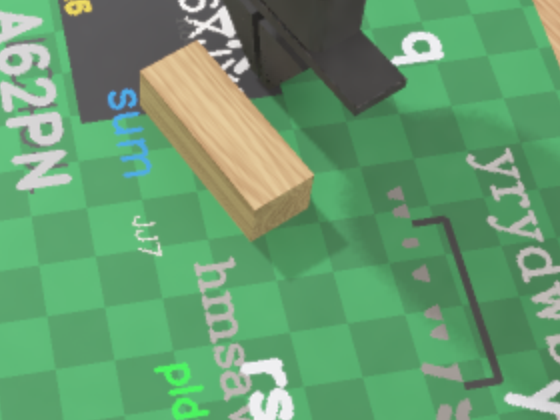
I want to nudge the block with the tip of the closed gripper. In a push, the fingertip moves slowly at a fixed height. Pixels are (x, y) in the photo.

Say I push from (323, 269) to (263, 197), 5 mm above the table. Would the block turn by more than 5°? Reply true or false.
false
